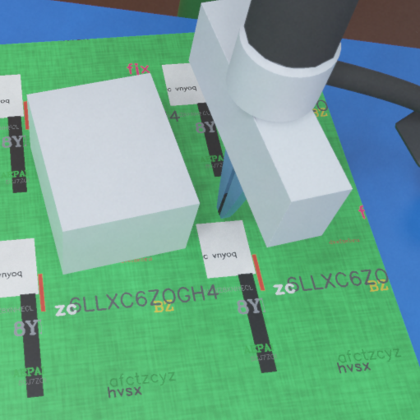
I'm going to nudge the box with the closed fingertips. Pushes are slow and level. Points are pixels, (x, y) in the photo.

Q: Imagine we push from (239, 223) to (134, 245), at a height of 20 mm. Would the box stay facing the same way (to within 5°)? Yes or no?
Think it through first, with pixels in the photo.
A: In the photo, it goes mostly left.
The center of mass is at (107, 172). Projected to the push's height, it's at (106, 181).
The push's line passes below the center of mass.
Pushing left, below the center of mass, turns it clockwise.
Answer: No
